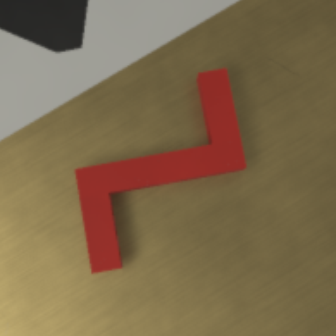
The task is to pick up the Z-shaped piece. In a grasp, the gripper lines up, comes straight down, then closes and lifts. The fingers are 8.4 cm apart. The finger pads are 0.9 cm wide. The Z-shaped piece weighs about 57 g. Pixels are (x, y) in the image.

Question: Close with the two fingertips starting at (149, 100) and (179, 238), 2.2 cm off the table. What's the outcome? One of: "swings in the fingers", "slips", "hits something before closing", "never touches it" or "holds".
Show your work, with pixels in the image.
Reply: Way in: clear.
Between the pads: nothing. They close 0.4 cm short of it.
Answer: never touches it
